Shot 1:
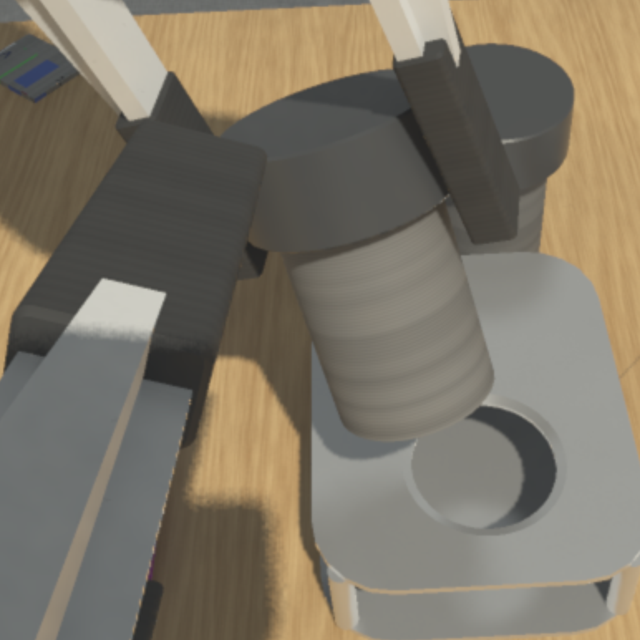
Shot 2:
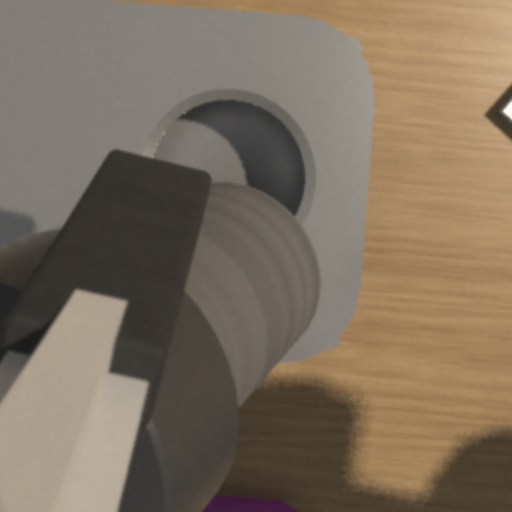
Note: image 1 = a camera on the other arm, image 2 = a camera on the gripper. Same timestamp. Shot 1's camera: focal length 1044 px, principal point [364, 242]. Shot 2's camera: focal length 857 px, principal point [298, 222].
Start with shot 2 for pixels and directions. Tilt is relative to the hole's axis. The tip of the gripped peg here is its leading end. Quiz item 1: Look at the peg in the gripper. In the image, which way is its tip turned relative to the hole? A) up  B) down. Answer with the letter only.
A

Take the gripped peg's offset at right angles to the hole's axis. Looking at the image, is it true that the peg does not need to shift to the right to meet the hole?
Yes

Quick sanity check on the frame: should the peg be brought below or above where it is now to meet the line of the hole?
Above

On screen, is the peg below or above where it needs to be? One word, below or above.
below

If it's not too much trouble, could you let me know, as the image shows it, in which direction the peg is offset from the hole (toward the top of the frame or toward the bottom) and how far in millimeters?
Toward the bottom of the frame, 14.1 mm

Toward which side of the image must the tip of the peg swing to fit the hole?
Left

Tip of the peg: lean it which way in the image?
Left
